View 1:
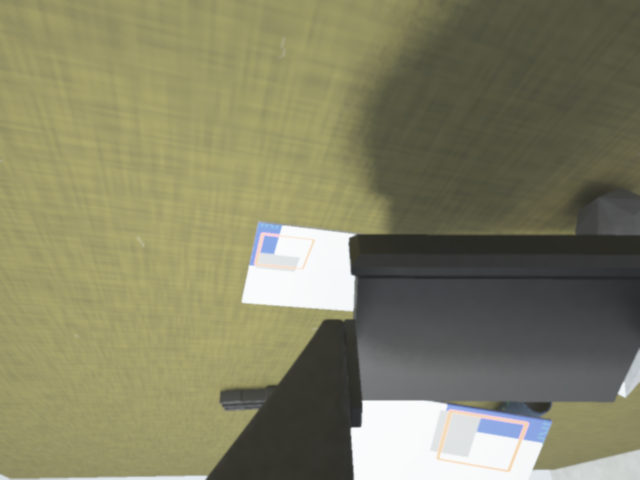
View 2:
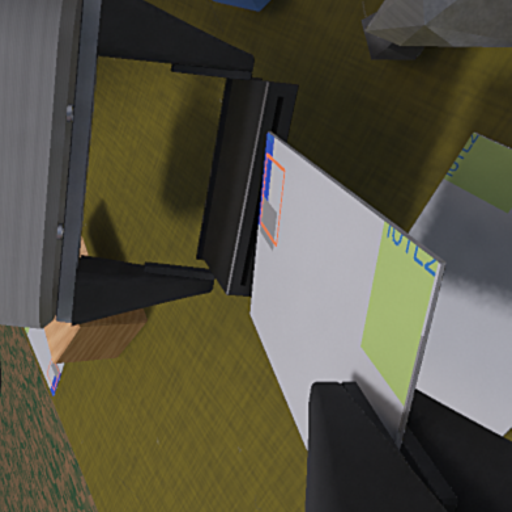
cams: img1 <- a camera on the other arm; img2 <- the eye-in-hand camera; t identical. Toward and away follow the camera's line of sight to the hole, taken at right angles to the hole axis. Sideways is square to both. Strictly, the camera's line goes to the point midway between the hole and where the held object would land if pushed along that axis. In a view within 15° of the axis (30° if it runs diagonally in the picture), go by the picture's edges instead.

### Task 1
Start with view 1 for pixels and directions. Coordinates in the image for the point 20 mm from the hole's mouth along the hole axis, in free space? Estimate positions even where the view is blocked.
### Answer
(464, 440)
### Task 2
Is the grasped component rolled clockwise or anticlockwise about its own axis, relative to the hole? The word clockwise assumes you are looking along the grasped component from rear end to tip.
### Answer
anticlockwise
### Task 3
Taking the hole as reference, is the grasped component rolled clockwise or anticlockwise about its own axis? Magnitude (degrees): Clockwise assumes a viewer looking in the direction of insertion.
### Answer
anticlockwise, 7°
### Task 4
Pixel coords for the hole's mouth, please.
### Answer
(476, 387)
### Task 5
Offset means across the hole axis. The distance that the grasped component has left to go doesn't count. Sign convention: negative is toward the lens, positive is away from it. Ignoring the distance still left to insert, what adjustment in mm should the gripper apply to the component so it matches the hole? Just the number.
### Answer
3.6
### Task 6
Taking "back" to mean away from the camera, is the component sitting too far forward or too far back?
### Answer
too far forward
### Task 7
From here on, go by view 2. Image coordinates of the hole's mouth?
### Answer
(260, 196)
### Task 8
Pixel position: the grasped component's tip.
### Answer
(259, 229)
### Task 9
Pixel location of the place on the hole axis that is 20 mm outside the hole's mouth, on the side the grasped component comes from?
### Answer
(285, 213)
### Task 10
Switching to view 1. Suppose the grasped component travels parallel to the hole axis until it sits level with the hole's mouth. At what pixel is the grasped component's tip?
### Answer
(443, 388)
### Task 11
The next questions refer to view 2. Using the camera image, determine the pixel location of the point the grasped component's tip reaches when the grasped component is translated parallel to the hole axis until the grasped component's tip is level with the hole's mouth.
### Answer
(254, 224)
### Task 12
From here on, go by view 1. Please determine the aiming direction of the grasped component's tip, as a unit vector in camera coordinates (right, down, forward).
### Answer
[0.08, -0.91, -0.41]
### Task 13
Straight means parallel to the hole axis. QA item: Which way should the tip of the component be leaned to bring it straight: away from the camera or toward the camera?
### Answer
The tip should be leaned 6° toward the camera.
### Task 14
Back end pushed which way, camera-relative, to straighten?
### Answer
Away from the camera.
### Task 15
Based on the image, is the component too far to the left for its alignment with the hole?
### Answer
Yes
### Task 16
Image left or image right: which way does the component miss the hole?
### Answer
Image left
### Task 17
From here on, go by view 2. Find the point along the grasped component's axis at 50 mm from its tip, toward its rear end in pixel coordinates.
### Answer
(315, 316)
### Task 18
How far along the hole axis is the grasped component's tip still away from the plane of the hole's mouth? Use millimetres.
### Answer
4.9 mm
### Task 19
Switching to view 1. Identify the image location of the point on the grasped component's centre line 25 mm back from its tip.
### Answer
(423, 469)
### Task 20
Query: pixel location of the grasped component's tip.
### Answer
(440, 401)
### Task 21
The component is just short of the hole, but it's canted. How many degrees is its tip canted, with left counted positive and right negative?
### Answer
-3°
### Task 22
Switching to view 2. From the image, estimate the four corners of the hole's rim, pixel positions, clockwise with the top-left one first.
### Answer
(277, 98), (283, 99), (246, 284), (240, 283)
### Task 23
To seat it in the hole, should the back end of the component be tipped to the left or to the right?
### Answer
right
